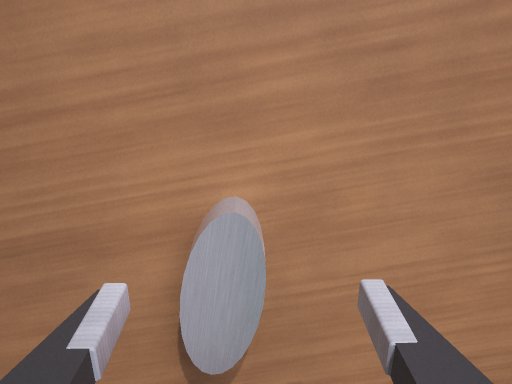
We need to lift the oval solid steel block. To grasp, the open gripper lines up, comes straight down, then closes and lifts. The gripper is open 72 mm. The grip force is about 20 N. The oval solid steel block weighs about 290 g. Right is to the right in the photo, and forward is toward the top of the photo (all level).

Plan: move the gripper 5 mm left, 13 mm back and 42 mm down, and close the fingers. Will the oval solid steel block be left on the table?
No.

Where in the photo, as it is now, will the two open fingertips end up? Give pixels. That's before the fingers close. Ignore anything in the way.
[148, 262] and [317, 260]

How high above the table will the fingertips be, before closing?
10 mm
